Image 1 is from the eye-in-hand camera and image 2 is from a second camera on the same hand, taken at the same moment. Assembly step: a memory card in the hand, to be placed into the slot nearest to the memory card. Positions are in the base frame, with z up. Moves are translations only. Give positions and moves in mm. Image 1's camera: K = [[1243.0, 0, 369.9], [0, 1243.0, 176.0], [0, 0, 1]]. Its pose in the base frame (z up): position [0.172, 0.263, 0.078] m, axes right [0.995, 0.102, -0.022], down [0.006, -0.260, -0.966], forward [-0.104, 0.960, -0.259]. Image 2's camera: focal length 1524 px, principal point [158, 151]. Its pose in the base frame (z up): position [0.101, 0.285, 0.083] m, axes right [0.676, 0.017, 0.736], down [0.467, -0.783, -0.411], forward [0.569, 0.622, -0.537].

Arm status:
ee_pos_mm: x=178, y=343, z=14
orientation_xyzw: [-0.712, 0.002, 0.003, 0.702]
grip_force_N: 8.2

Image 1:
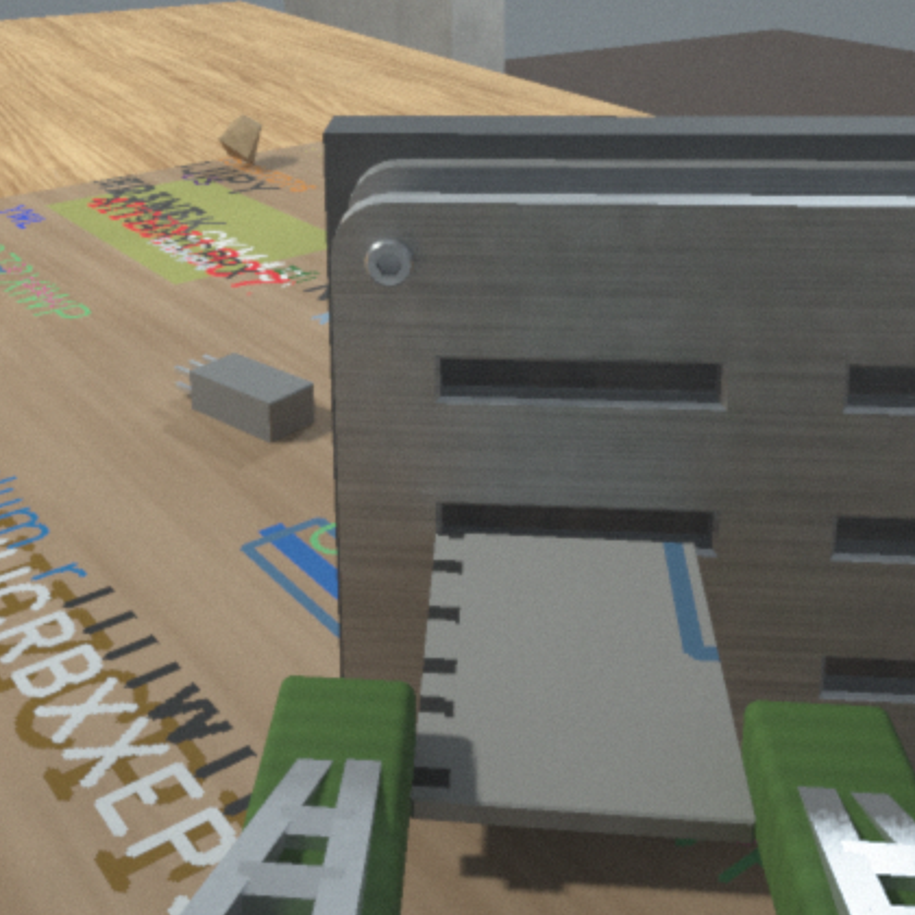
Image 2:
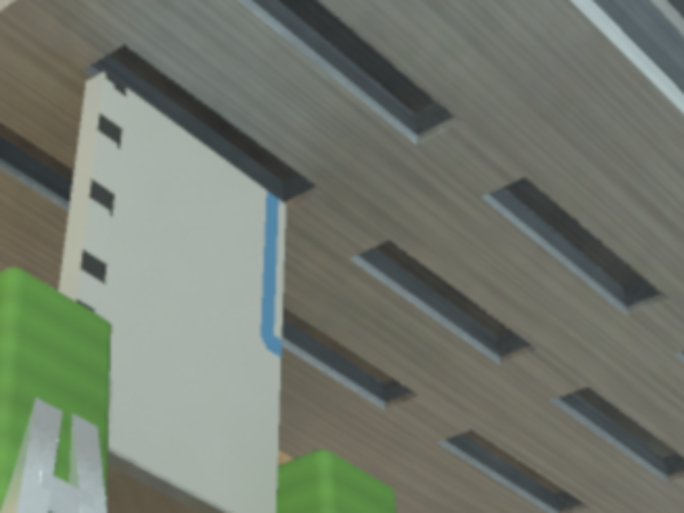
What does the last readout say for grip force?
8.2 N
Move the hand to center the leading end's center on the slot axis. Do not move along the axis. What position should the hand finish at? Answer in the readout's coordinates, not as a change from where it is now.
x=179, y=343, z=15
